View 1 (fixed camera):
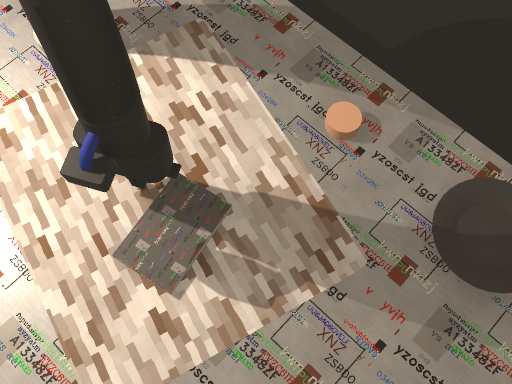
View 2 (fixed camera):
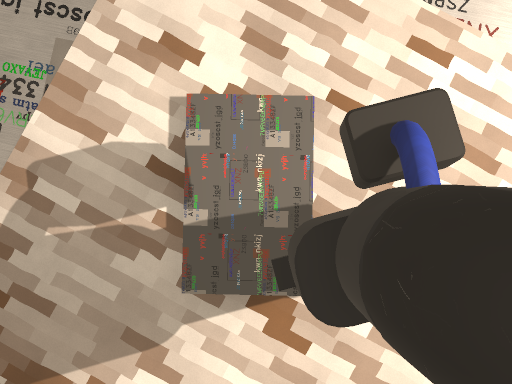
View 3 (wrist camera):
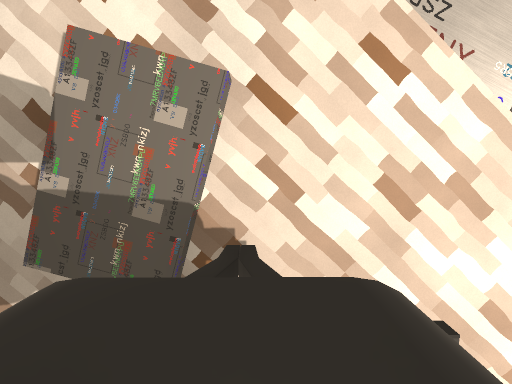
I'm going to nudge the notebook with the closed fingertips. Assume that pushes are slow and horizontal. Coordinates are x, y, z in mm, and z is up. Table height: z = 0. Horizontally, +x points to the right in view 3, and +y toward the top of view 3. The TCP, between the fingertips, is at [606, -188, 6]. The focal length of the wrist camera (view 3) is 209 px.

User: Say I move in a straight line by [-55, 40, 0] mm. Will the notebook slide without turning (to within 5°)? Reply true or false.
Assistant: true

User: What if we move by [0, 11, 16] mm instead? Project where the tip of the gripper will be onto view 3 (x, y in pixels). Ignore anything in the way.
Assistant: [238, 244]
